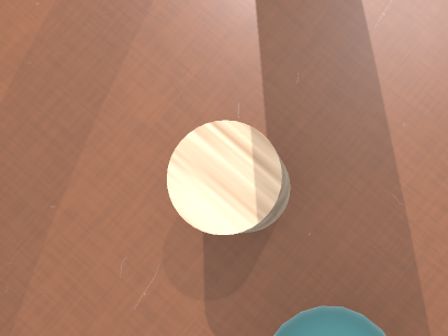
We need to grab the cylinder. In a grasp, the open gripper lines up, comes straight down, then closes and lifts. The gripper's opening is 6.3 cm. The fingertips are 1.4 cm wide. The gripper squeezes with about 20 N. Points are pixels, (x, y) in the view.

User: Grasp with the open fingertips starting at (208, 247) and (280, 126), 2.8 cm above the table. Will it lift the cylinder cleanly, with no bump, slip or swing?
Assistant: Yes
